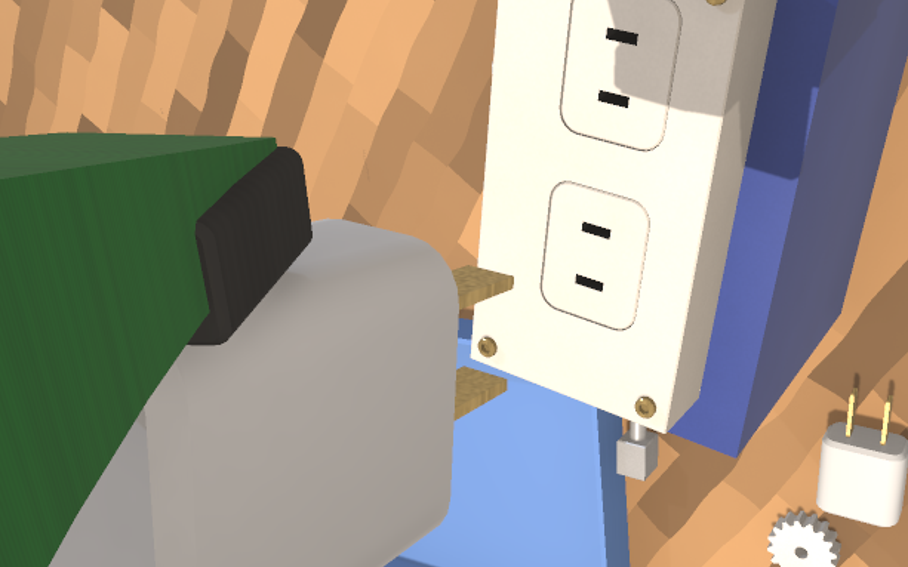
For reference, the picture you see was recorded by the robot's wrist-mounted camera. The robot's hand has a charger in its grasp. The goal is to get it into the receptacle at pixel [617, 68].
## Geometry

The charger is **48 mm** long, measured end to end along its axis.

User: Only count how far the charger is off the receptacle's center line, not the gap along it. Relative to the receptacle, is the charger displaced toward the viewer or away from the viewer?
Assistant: Toward the viewer
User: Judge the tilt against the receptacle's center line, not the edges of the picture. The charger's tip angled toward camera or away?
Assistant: away
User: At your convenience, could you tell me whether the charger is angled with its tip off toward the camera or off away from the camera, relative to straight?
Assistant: Away
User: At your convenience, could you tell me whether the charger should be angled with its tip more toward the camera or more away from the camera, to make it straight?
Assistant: Toward
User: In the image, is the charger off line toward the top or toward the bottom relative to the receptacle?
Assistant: Toward the bottom
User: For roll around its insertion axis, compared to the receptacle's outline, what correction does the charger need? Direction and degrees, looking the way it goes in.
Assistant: Clockwise 5°
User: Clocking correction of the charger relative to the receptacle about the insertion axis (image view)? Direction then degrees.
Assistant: CW 5 deg
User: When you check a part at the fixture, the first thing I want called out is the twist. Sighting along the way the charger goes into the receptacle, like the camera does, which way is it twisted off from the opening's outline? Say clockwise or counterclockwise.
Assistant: counterclockwise
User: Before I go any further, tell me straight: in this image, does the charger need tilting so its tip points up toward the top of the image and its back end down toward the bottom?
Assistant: Yes
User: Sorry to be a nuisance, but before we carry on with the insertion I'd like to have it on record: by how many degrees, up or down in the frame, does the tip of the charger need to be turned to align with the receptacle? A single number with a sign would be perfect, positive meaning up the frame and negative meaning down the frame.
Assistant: +4°
